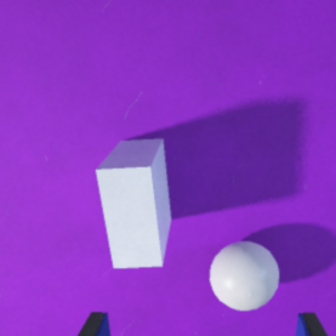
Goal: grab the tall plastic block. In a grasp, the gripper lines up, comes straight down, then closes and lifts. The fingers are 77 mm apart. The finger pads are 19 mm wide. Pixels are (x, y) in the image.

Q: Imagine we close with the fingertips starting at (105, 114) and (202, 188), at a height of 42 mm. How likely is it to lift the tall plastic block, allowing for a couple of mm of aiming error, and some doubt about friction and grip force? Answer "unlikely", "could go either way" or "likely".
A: unlikely
